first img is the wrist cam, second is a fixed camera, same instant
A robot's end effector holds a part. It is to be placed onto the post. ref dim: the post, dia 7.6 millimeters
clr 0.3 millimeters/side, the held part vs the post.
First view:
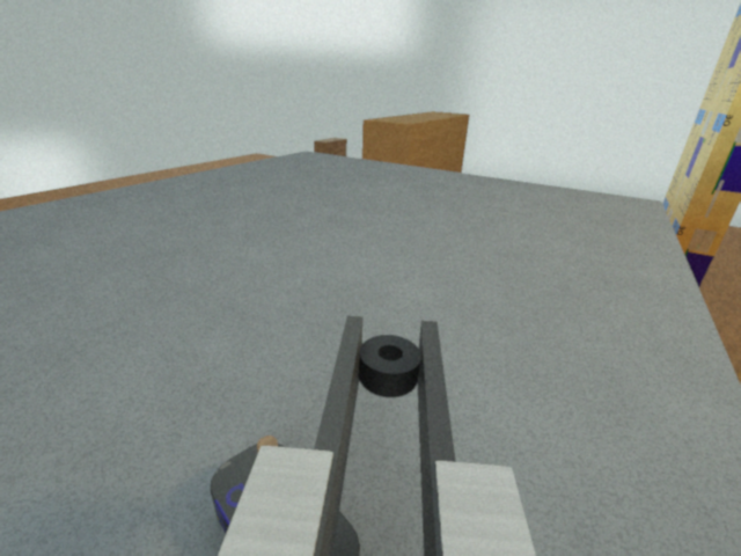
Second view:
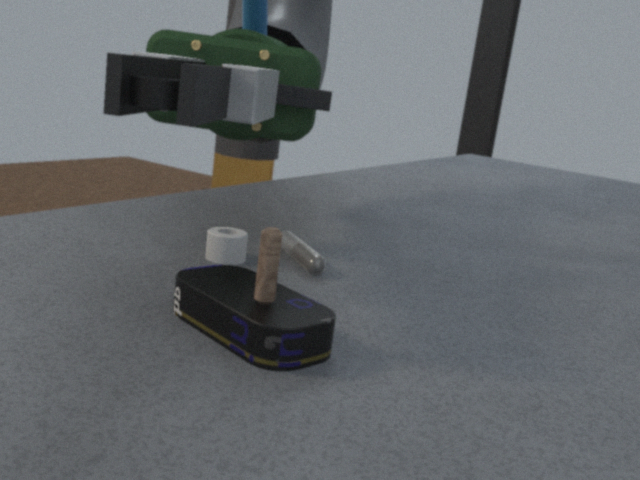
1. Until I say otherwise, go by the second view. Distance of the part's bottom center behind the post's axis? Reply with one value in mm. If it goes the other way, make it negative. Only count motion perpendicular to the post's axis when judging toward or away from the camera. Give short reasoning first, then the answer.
The second view: bottom at [158, 107], post at [272, 228]
The first view: bottom at [388, 376], post at [266, 440]
Let g be the gap along the axis, d the offset away from the second view's camera, and s the offset to the right in the second view
s ≈ -43.0 mm
In the second view it looks 37.1 mm out along the axis: 0.97 g + 0.23 d + 0.02 s = 37.1
In the first view it looks 10.6 mm out along the axis: 0.66 g - 0.74 d + 0.14 s = 10.6
Solving: g = 36.7 mm, d = 10.3 mm
Final answer: 10.3
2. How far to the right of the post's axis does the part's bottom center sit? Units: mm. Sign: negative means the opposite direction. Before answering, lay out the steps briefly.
Bottom at [158, 107], post at [272, 228]
Gap along the axis ≈ 36.6 mm
Pushed straight on, it lands at [151, 210]
Its miss has a component of 122.1 px to the left
Scale that way ≈ 2.84 px/mm
Offset = 122.1 / 2.84 = 43.0 mm
Final answer: -43.0
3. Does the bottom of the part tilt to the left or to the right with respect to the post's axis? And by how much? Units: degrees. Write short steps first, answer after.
Bottom at [158, 107]
10 mm back along its center line: [159, 78]
If it were straight, that would be at [160, 78]
The difference has a component of 0.6 px to the left
At about 3.0 px/mm, that's 0.6 / 3.0 = 0.2 mm
Its tail end leans asin(0.2 / 10) = 1° that way, so its bottom points to the right
Final answer: Right, 1 degree
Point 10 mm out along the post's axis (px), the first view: [264, 421]
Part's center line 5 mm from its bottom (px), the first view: [389, 364]
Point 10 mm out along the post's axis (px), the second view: [275, 201]
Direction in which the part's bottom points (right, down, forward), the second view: [-0.10, 0.97, 0.24]
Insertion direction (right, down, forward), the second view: [-0.13, 0.96, 0.24]
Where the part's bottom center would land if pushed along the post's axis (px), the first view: [382, 452]
